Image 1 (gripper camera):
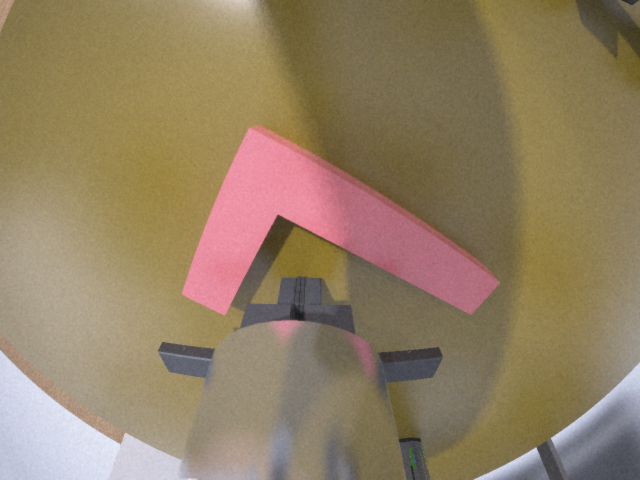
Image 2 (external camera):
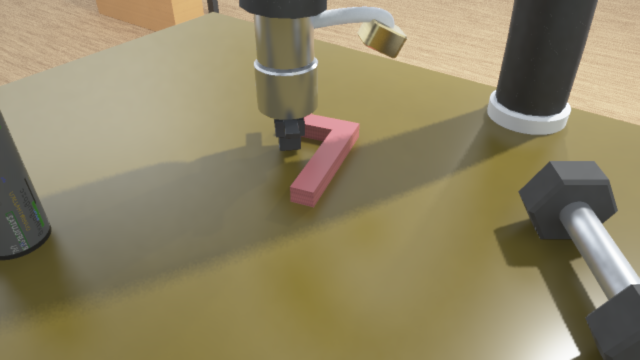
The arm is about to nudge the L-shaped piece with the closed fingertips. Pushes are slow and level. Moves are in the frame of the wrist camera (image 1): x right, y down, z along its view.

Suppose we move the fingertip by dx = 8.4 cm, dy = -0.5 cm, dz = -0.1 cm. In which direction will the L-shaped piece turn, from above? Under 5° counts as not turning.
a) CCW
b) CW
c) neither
a

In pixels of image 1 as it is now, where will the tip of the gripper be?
(460, 281)

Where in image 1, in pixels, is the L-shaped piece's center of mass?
(336, 238)
